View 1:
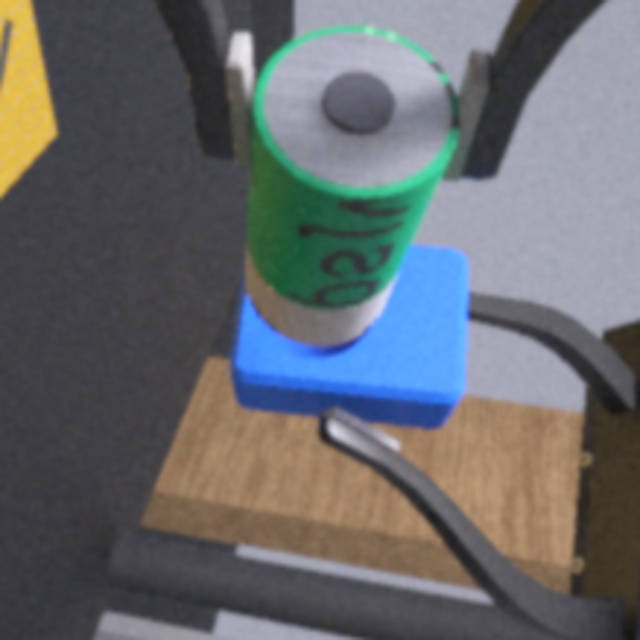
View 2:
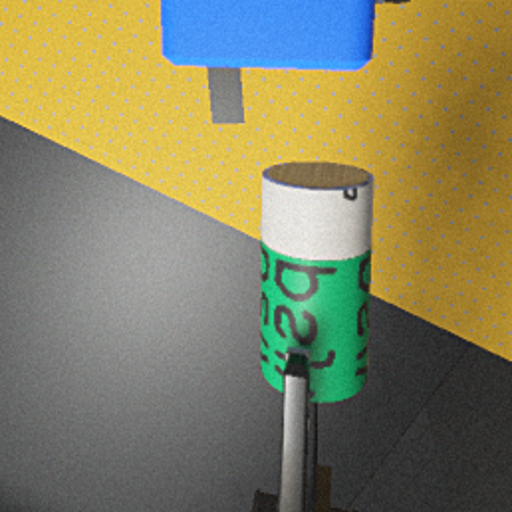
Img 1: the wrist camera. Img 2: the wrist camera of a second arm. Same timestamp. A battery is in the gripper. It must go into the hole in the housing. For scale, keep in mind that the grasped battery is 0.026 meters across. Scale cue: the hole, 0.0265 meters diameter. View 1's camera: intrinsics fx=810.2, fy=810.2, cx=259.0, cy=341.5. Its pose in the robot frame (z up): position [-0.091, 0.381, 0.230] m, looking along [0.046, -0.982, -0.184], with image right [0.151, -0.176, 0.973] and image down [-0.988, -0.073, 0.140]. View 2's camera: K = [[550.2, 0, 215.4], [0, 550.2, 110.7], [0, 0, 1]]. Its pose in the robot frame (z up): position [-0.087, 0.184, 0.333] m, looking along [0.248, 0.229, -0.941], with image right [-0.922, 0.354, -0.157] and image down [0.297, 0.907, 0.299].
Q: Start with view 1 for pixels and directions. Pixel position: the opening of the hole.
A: (315, 302)

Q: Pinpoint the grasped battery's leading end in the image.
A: (316, 280)

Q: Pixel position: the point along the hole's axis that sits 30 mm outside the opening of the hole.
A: (319, 232)

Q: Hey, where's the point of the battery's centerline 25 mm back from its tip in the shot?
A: (333, 209)

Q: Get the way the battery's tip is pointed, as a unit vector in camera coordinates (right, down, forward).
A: [-0.04, 0.36, 0.93]

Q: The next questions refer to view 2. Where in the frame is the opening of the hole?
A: (278, 47)

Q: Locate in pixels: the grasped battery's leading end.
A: (317, 173)

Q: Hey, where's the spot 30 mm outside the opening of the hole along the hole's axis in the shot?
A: (275, 172)

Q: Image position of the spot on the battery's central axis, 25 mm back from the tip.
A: (315, 273)

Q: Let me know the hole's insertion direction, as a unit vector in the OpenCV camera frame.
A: [-0.01, -0.97, -0.23]

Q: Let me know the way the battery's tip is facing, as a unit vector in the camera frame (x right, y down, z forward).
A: [-0.01, -0.99, -0.15]

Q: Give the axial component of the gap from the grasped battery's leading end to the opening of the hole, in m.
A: 0.0293

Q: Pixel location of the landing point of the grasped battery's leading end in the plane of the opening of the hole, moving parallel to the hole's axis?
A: (321, 48)

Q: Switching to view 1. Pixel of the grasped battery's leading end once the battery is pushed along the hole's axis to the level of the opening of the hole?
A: (312, 343)

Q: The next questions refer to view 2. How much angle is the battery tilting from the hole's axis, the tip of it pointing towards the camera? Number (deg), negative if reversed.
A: -5

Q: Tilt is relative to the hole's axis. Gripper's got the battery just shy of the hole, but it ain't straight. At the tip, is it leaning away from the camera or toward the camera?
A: Away

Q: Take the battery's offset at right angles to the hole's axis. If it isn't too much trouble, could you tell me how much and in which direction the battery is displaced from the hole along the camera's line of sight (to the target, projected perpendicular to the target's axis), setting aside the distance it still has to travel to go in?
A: 1.3 mm toward the camera

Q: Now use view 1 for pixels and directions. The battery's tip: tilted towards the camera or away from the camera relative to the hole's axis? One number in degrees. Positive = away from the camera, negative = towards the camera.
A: 1
